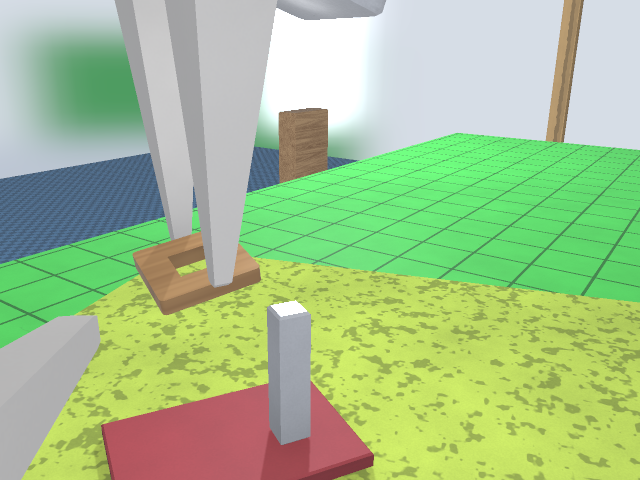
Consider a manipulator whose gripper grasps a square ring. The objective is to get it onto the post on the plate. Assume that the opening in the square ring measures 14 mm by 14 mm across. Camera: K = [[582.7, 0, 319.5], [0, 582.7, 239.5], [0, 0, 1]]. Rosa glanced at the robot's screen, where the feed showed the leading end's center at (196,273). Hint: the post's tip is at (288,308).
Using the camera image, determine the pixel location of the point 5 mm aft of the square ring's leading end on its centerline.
(194,261)
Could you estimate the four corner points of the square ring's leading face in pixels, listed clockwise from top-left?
(134,266), (224,238), (262,281), (163,317)
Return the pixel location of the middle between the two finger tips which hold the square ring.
(199,265)
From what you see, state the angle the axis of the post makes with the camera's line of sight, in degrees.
65 degrees
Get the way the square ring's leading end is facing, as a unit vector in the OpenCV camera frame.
[0.05, 0.85, 0.52]
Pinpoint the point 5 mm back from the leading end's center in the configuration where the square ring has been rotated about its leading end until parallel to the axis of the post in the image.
(196,259)
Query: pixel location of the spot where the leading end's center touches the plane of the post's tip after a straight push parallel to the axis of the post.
(200,322)
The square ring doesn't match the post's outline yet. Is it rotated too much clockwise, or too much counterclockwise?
It's rotated too much counterclockwise.
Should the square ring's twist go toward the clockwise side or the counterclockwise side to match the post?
clockwise
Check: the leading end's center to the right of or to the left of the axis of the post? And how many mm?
left, 31.5 mm
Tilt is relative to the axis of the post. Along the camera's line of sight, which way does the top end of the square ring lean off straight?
Toward the camera
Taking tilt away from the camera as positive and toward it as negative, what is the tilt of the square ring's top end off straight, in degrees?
-12°
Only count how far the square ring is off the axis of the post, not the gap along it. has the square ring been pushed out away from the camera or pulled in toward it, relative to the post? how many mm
pulled in toward the camera, 8.2 mm
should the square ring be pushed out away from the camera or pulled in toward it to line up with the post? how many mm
pushed out away from the camera, 8.2 mm
